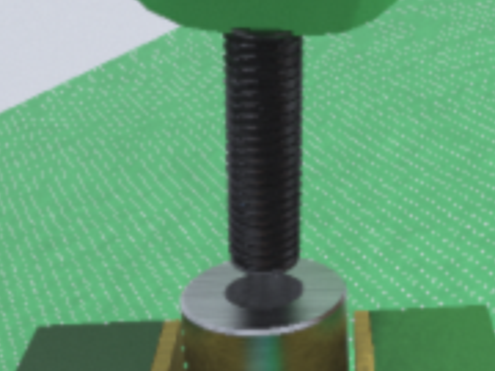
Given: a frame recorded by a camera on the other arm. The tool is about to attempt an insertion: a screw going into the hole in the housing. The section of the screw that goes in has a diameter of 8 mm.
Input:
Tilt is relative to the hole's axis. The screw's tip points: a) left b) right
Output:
a

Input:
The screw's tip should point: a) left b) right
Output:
b

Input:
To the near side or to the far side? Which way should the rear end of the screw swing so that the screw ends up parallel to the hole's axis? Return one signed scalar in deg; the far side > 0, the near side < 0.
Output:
9

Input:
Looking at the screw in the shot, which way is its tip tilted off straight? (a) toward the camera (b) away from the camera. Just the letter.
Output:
b

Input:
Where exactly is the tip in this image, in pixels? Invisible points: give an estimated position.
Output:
(264, 257)

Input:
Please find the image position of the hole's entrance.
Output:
(264, 290)

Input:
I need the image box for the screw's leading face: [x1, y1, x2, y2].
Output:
[229, 237, 299, 278]

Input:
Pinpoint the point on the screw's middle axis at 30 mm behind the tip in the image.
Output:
(263, 4)

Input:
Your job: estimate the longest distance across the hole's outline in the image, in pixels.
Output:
80 px

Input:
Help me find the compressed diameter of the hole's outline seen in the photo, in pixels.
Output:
37 px

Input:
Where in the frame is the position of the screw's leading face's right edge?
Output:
(299, 256)

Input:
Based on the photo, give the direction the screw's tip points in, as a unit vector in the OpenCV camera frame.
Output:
[-0.09, 0.85, 0.51]

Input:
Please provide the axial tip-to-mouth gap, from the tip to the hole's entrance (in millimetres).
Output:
3.3 mm

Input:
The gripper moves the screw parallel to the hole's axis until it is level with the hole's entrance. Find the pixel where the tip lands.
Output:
(266, 283)
